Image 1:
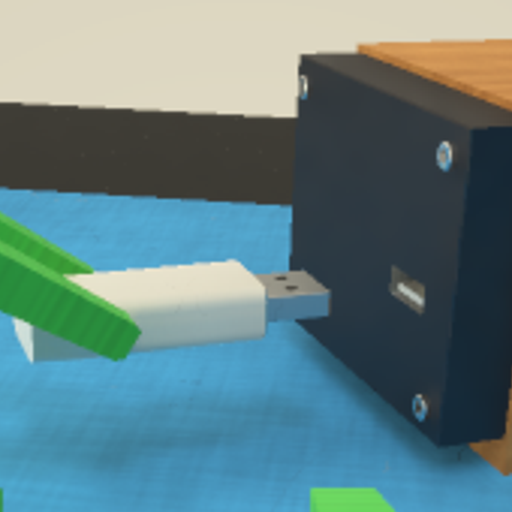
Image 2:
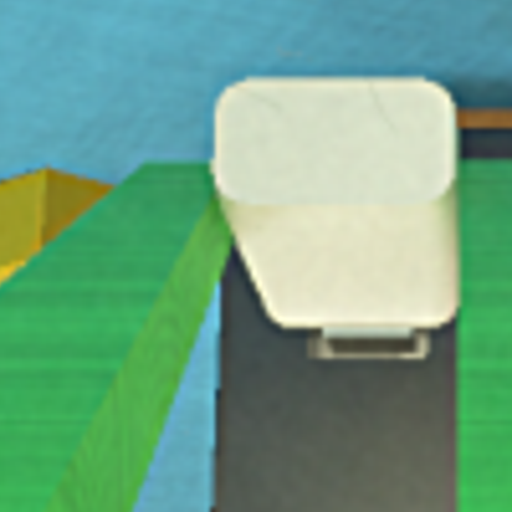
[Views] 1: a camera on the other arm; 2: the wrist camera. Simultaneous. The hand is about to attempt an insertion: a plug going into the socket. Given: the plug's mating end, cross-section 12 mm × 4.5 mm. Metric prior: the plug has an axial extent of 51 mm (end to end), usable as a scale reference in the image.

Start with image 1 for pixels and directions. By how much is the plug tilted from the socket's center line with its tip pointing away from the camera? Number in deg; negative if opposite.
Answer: -1
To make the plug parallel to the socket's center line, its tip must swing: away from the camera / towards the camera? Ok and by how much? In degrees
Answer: 1 degree away
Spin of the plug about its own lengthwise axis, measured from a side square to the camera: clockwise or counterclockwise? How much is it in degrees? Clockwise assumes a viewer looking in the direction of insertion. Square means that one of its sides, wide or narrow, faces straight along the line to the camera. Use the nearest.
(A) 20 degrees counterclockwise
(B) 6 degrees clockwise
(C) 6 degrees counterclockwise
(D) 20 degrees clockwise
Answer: D
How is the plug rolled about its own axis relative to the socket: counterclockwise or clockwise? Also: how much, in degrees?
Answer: 0 degrees
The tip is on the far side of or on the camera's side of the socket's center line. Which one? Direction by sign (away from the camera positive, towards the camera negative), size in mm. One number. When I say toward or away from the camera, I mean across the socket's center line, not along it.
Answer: +1.1
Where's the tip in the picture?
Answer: (316, 292)
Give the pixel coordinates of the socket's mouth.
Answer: (407, 289)
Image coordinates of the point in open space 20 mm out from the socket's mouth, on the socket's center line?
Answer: (301, 299)
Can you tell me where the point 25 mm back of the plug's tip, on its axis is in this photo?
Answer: (177, 306)
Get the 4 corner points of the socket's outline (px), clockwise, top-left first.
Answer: (392, 264), (425, 286), (422, 315), (389, 292)
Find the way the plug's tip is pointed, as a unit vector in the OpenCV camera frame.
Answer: [0.95, -0.14, 0.30]
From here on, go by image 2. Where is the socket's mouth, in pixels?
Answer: (367, 335)
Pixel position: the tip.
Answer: (369, 306)
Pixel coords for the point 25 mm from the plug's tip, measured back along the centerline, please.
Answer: (354, 238)
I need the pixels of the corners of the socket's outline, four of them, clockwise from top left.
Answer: (309, 311), (426, 311), (426, 358), (307, 359)
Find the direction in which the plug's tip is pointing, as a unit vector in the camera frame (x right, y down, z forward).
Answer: [0.00, 0.31, 0.95]
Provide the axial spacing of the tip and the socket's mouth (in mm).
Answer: 16.7
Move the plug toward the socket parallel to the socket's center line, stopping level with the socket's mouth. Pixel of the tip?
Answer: (380, 339)
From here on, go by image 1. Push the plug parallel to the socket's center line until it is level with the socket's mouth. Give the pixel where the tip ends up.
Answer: (403, 284)
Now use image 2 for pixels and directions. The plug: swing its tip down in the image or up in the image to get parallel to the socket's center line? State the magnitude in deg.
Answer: 1 degree up
